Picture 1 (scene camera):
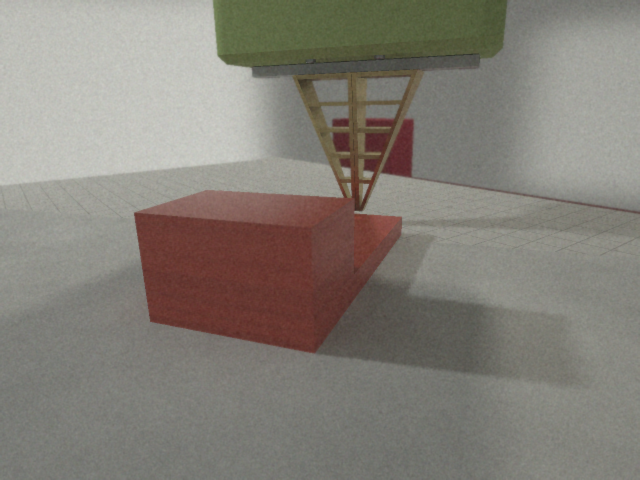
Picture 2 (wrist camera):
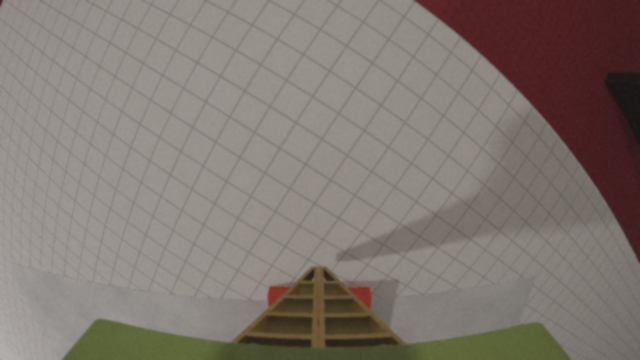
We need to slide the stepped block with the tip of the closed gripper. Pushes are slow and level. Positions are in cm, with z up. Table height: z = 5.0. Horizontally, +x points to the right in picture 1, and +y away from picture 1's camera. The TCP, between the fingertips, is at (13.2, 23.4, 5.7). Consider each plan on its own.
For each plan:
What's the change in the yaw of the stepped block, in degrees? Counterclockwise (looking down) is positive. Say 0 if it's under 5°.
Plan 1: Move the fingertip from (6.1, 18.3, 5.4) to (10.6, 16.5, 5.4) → -28
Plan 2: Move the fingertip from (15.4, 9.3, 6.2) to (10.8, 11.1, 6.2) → -13
